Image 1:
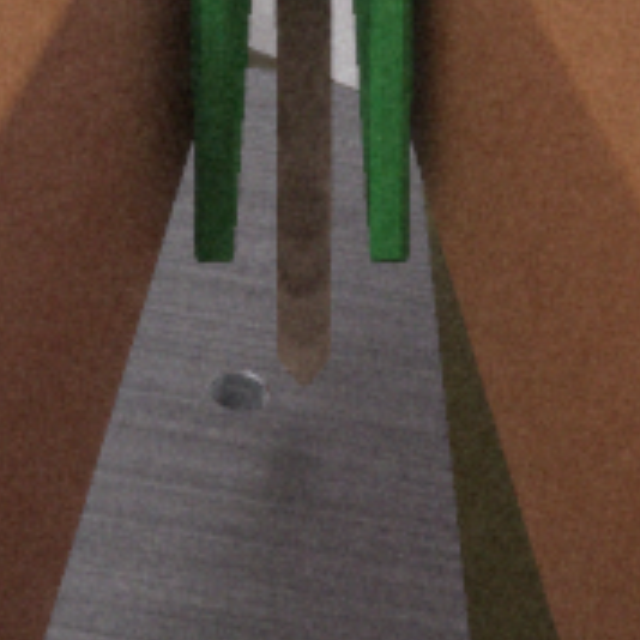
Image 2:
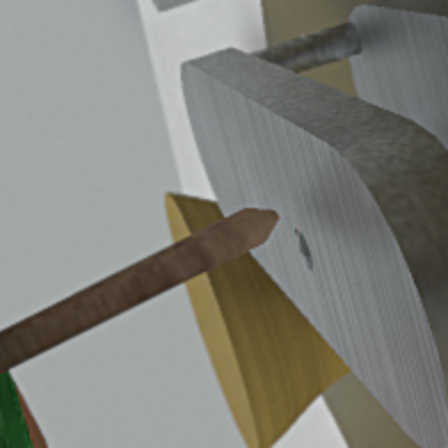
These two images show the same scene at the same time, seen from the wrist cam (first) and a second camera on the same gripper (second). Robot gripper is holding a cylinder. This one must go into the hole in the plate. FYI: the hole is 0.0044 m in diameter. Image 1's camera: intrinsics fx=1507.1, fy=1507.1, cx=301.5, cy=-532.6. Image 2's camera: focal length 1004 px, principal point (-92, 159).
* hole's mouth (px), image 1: (239, 390)
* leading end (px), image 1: (304, 381)
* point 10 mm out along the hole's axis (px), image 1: (259, 260)
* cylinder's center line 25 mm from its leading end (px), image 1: (304, 65)
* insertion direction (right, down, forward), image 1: [-0.16, 0.99, 0.04]
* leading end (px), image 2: (276, 214)
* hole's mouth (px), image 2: (304, 249)
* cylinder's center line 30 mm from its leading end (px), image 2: (15, 344)
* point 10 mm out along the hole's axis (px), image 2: (209, 277)
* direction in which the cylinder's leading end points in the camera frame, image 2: [0.89, -0.46, -0.06]
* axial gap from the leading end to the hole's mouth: 2 mm
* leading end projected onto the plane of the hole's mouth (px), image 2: (293, 209)
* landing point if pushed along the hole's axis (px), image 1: (300, 404)
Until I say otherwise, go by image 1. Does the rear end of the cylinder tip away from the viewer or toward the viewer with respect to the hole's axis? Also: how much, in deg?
toward, 6°
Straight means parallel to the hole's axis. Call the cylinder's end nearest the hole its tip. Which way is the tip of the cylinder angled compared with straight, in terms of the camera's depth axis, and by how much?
Away from the camera, 6°
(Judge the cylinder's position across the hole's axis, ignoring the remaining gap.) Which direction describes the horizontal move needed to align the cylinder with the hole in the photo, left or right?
Left
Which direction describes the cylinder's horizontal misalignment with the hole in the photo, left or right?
Right
